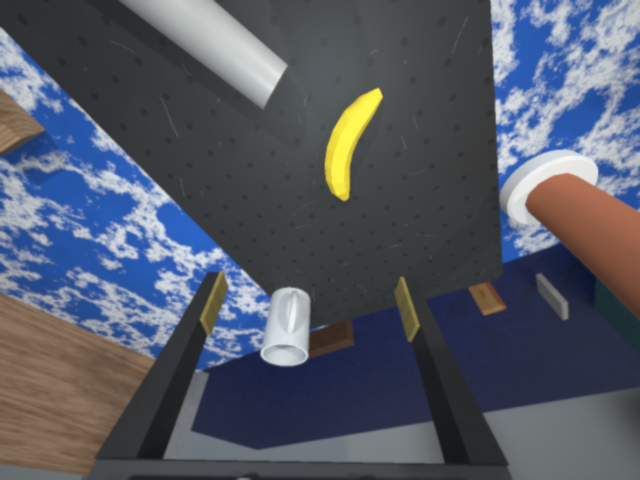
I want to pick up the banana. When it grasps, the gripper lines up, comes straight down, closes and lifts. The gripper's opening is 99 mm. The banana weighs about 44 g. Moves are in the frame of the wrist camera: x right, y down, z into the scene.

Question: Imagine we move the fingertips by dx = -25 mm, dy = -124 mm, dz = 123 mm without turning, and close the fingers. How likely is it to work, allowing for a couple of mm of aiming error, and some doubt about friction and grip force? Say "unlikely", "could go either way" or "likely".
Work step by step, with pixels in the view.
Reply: Open fingertips: (246, 145) and (338, 149)
Their height above the table: 5 mm
Way in: a finger hits the banana at (340, 154).
Answer: unlikely
